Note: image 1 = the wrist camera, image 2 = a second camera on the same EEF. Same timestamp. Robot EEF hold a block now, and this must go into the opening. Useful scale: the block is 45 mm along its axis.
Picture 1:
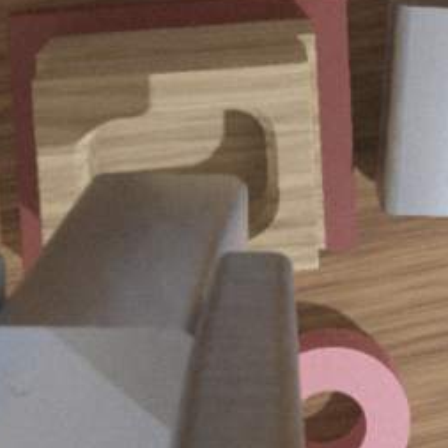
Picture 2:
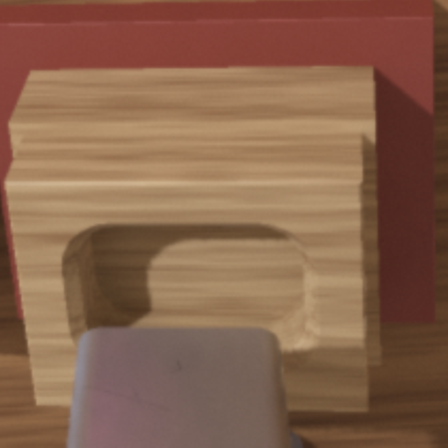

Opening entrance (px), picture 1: (178, 177)
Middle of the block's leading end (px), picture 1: (167, 222)
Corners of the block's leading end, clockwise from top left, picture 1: (86, 172), (248, 175), (247, 271), (86, 269)
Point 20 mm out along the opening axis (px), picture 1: (167, 222)
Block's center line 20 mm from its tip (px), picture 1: (138, 285)
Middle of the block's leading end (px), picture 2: (179, 379)
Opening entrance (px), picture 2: (190, 300)
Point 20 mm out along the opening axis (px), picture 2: (174, 397)
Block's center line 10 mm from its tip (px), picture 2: (179, 431)
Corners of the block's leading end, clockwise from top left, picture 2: (76, 326), (281, 326), (278, 430), (80, 430)
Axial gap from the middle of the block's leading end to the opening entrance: 17.6 mm
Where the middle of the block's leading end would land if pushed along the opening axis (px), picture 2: (192, 295)
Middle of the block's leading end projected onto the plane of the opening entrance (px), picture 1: (176, 182)
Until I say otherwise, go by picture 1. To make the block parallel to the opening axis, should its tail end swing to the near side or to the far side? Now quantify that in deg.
4° to the near side
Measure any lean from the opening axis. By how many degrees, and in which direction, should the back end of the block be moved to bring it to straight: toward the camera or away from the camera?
4°, toward the camera
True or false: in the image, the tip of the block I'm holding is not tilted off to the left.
True
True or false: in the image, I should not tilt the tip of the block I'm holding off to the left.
False
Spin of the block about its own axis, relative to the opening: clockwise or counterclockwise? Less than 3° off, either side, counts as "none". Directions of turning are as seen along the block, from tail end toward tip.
Clockwise
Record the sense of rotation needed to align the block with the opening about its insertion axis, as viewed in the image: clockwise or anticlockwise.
anticlockwise
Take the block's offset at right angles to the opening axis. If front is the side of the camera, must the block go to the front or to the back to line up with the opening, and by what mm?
To the front, 1.0 mm.
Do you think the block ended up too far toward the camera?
No
